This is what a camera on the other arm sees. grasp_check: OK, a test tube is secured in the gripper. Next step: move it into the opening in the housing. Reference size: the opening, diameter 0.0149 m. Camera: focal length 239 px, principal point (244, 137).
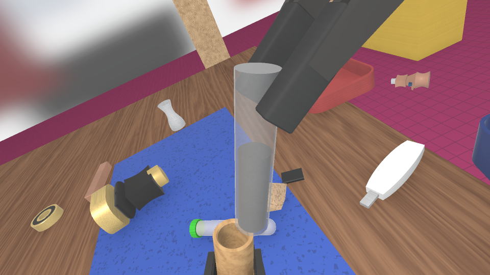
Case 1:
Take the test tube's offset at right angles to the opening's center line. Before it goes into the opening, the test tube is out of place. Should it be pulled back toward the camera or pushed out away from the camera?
Pushed out
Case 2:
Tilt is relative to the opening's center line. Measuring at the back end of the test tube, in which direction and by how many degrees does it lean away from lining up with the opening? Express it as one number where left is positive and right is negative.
-2°
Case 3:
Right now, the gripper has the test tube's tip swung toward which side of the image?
Left
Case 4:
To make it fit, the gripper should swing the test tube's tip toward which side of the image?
Right
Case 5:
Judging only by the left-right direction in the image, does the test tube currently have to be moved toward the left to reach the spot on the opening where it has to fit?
Yes
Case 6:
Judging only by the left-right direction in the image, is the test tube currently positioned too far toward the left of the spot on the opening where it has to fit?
No
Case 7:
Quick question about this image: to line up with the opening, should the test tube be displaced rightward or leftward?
It should be displaced leftward.
